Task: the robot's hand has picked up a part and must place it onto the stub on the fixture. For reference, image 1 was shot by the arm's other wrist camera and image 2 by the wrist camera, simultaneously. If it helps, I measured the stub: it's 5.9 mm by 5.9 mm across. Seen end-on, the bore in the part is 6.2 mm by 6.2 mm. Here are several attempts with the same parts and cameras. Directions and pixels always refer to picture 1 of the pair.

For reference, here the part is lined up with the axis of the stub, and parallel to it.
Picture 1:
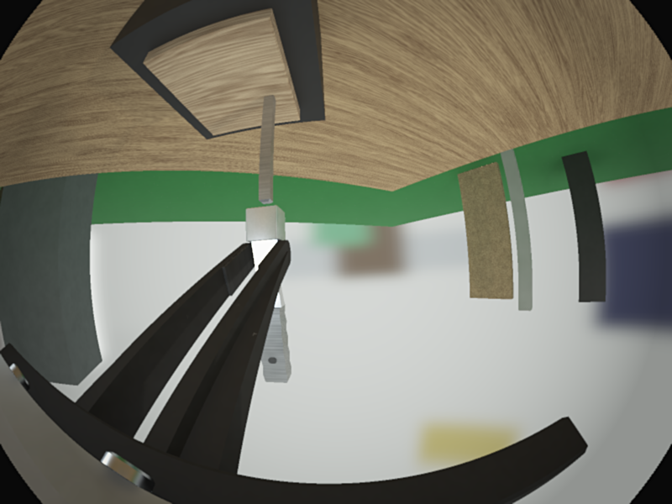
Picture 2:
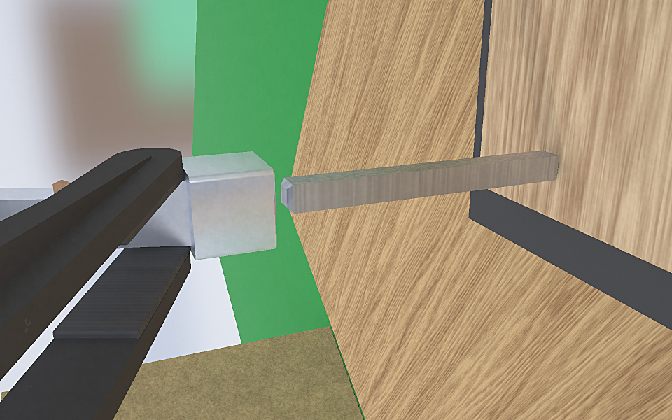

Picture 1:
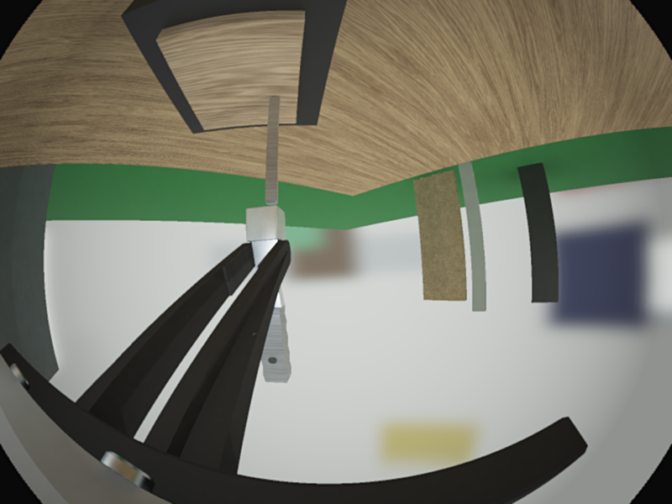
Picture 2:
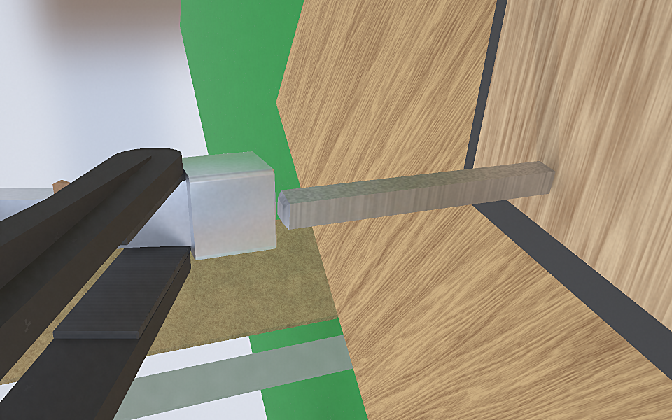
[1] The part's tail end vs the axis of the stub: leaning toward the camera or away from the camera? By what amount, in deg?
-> 0°
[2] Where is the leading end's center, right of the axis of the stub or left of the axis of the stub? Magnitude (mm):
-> 2.9 mm left
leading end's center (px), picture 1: [266, 210]
